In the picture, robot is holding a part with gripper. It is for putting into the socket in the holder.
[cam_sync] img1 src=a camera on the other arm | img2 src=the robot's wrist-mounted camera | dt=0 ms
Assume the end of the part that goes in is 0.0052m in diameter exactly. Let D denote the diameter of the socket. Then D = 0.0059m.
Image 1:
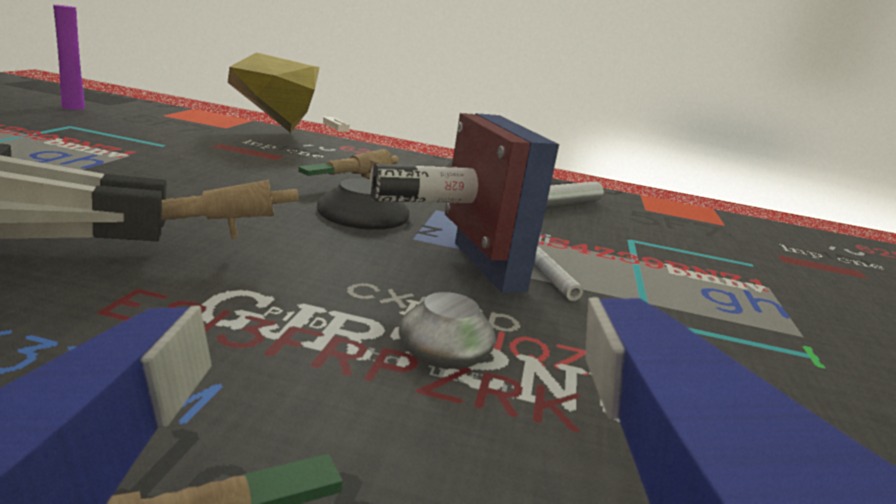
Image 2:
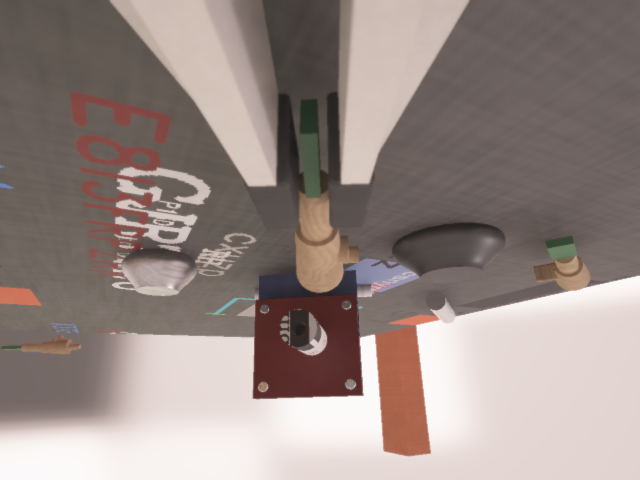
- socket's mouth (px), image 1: x=374, y=182
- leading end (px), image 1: x=298, y=194
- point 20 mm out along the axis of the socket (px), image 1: x=326, y=181
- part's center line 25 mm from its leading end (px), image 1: x=235, y=202
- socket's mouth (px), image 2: x=298, y=327
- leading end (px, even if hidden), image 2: x=320, y=284
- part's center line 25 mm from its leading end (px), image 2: x=318, y=248
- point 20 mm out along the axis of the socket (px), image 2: x=289, y=320
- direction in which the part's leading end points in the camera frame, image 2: [0.03, 0.51, 0.86]
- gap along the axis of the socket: 28.5 mm
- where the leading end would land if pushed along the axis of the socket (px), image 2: x=328, y=301
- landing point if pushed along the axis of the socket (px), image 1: x=364, y=196
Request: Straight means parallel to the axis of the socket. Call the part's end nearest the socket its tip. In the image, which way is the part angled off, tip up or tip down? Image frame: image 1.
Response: Tip up
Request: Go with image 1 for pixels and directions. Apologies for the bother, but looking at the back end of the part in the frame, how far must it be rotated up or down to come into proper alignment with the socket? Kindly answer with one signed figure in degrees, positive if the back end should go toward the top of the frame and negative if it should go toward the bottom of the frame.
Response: +8°
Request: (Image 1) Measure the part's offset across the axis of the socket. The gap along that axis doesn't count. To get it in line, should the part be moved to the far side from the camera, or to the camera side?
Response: To the camera side, 15.1 mm.
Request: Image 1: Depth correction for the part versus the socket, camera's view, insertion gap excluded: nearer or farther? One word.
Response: nearer
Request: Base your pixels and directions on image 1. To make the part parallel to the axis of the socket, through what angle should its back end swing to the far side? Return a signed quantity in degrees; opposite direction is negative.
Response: -8
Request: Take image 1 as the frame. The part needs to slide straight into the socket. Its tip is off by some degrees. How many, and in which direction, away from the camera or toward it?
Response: 8 degrees, toward the camera.
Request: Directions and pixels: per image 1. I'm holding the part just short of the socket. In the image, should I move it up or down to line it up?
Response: up
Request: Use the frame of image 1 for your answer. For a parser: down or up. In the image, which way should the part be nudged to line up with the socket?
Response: up
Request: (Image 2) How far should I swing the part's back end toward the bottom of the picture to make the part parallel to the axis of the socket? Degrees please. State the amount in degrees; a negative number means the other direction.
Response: 10
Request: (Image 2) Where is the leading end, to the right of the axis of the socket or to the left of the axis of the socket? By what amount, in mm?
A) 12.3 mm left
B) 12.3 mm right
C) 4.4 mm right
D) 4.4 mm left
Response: B
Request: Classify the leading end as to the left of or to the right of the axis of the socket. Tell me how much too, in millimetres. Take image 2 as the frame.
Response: right, 12.3 mm
